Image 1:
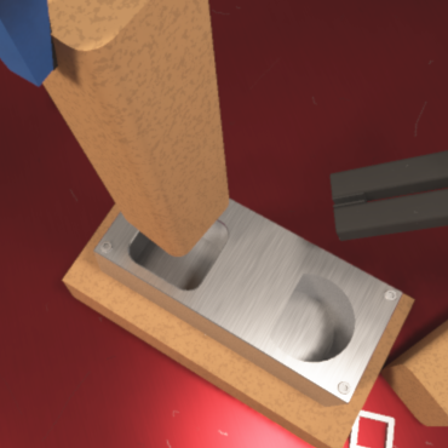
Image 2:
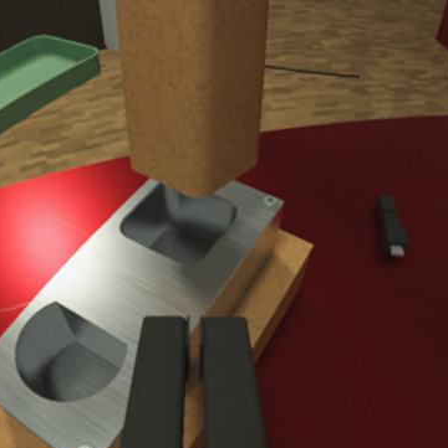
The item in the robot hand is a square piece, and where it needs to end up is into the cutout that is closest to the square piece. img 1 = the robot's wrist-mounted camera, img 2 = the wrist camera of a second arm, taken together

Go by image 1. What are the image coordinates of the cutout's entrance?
[178, 241]
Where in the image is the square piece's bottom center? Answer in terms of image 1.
[175, 206]
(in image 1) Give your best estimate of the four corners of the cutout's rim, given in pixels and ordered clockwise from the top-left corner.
[165, 191], [233, 229], [192, 295], [123, 254]
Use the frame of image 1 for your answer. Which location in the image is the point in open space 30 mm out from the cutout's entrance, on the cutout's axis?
[179, 221]
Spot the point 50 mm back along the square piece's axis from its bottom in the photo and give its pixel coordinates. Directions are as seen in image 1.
[158, 158]
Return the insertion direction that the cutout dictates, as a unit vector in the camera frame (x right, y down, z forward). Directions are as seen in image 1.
[0.03, 0.32, 0.95]
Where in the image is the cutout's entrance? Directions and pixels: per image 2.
[179, 217]
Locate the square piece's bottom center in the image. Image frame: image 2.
[194, 161]
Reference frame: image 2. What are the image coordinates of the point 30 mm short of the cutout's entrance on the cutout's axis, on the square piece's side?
[176, 169]
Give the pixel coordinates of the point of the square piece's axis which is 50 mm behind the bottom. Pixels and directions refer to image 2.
[193, 47]
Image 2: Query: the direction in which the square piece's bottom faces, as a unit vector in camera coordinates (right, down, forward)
[0.01, 0.67, 0.75]
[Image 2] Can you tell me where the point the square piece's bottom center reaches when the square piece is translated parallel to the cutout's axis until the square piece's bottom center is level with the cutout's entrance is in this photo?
[195, 214]
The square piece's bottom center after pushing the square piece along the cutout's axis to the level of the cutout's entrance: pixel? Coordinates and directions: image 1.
[174, 229]
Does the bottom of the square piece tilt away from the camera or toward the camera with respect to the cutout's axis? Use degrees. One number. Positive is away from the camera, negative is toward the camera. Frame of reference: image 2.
-9
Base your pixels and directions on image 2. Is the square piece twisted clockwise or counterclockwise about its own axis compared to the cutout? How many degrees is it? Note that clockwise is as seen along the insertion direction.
clockwise, 9°
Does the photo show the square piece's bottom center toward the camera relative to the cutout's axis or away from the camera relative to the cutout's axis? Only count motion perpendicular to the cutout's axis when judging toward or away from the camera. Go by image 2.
away
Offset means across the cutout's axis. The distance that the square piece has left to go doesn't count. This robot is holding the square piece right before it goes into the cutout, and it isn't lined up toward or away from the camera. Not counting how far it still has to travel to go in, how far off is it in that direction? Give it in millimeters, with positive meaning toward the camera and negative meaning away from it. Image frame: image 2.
-1.9 mm
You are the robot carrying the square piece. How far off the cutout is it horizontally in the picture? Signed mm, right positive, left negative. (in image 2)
+7.6 mm
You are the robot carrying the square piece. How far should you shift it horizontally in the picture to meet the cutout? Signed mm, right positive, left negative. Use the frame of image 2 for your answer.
-7.6 mm
